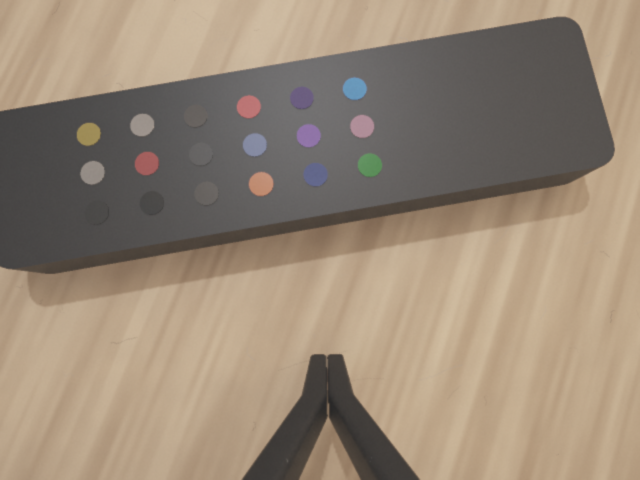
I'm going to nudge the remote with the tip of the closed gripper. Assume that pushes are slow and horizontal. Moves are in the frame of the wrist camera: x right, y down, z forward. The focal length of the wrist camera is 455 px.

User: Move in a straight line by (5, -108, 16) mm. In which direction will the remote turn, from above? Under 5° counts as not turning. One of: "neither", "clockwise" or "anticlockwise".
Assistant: anticlockwise

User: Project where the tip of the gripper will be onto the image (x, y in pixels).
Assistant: (339, 31)

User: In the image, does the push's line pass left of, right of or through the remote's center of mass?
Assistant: Right of it

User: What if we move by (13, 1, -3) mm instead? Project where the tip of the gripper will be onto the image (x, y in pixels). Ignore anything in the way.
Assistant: (373, 374)

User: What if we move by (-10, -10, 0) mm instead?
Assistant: (294, 333)

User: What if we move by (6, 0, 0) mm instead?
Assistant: (347, 367)
